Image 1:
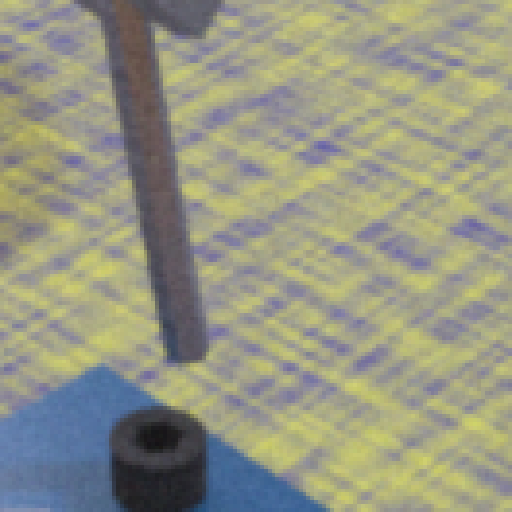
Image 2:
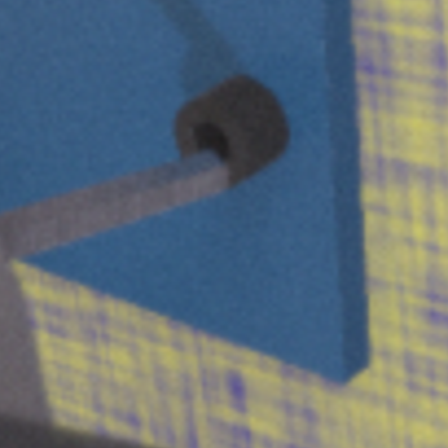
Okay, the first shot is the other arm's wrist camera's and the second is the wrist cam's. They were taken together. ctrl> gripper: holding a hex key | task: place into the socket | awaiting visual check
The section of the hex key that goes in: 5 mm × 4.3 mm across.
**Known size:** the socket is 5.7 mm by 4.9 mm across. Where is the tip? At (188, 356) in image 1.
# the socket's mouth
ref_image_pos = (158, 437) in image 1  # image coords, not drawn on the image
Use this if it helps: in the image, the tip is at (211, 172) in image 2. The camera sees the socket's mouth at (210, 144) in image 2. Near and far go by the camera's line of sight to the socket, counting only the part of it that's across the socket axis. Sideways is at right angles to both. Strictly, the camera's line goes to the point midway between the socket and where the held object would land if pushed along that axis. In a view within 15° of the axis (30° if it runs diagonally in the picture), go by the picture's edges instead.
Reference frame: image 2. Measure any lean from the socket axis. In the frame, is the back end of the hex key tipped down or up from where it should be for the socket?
up
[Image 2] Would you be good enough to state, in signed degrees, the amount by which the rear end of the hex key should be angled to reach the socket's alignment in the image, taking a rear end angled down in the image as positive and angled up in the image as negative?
+10°
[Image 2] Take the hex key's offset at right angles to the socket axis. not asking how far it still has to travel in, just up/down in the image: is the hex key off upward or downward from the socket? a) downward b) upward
a
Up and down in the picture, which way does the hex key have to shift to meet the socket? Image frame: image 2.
Up
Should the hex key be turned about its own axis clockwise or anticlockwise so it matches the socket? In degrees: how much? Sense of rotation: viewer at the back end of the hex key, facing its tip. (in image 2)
Unclear from this view: somewhere between 24° clockwise and 7° anticlockwise. A closer look or another angle would help.
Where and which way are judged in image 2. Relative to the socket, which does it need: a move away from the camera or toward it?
away
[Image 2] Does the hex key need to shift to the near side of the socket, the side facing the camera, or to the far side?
far
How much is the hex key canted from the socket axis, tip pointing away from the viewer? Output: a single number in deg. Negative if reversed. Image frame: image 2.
8
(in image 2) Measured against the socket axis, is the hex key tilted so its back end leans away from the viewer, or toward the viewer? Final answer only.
toward
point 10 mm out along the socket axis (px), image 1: (155, 361)
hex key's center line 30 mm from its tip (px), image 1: (138, 88)
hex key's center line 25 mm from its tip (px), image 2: (40, 226)
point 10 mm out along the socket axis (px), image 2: (149, 182)
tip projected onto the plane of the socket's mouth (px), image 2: (252, 146)
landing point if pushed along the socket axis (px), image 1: (189, 407)
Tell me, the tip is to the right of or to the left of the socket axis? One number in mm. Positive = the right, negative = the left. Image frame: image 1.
3.5
